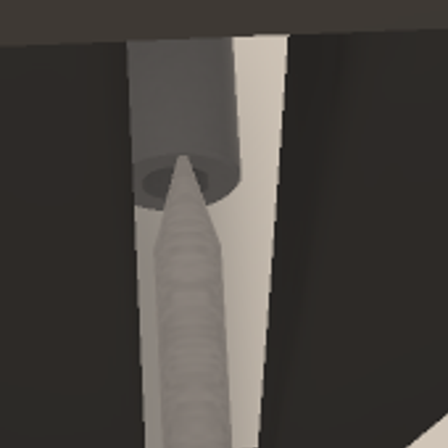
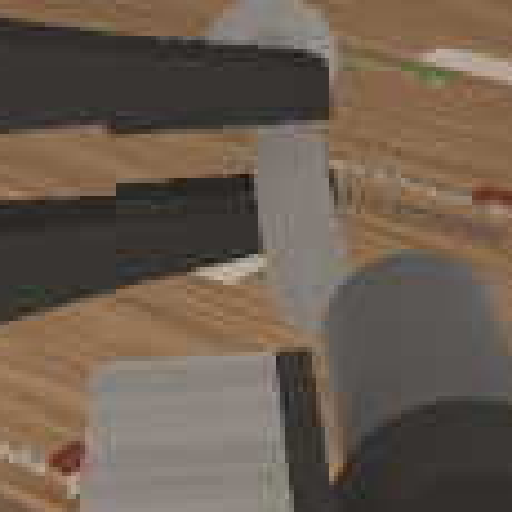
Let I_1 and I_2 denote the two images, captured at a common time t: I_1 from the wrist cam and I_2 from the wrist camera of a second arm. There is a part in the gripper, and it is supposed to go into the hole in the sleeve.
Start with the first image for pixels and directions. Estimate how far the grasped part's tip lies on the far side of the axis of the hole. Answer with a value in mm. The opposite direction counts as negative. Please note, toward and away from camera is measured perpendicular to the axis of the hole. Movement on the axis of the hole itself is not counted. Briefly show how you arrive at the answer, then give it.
The first image: tip at (182, 157), hole at (176, 183)
The second image: tip at (319, 341), hole at (411, 331)
Let g be the gap along the axis, d the offset away from the first image's camera, and s the offset to the right in the first image
s ≈ 0.7 mm
In the first image it looks -2.2 mm out along the axis: 0.89 g + 0.46 d = -2.2
In the second image it looks -5.9 mm across the axis (right is positive): 0.98 d - 0.22 s = -5.9
Solving: g = 0.6 mm, d = -5.9 mm
So: -5.9
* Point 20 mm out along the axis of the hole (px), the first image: (187, 392)
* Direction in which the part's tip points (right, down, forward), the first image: [-0.05, -0.95, 0.30]
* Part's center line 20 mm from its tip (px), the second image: (297, 217)
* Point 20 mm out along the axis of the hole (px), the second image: (378, 209)
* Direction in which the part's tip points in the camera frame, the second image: [0.01, 0.27, -0.96]
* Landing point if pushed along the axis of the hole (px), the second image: (320, 346)
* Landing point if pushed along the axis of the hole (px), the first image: (182, 151)
